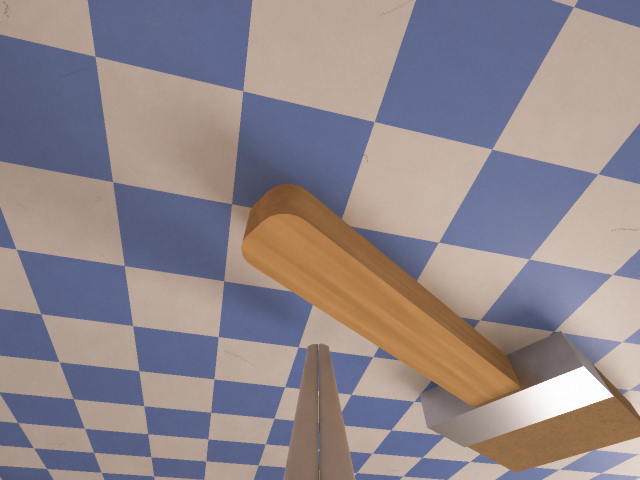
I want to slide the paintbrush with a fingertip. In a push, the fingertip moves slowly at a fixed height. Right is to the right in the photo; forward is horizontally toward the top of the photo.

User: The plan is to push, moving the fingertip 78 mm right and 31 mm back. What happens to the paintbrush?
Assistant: It slides along with almost no turn.
